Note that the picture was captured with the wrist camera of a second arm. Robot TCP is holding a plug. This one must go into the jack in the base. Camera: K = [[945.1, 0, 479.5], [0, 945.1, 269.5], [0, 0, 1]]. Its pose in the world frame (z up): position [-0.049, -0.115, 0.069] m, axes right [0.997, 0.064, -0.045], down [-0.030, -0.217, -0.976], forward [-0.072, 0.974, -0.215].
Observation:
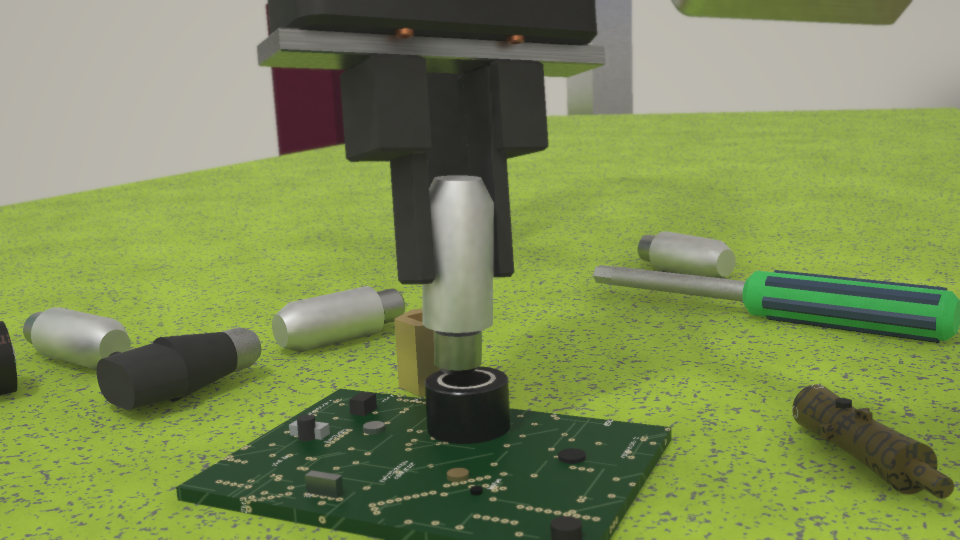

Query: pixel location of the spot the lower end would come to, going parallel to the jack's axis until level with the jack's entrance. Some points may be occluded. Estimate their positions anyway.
[458, 378]
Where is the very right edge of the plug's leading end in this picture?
[474, 369]
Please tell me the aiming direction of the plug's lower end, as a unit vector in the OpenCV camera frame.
[0.00, 0.98, 0.21]
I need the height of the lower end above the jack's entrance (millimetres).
3 mm
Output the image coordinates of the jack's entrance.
[466, 378]
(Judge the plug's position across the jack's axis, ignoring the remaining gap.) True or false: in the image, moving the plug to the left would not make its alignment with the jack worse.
False
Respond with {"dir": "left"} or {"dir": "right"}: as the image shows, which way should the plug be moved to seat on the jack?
{"dir": "right"}
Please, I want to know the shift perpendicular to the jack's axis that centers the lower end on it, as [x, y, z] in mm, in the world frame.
[2.4, -0.9, 0.0]
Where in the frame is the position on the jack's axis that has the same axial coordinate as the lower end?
[465, 370]
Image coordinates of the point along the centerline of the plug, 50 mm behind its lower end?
[457, 198]
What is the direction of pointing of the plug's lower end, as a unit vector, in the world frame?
[-0.05, 0.00, -1.00]
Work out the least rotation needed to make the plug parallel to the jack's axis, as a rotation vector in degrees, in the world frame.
[0, -3, 0]
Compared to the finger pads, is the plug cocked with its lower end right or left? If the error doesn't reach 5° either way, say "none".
none
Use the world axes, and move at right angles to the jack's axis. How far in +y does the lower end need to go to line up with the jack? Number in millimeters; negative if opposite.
-1
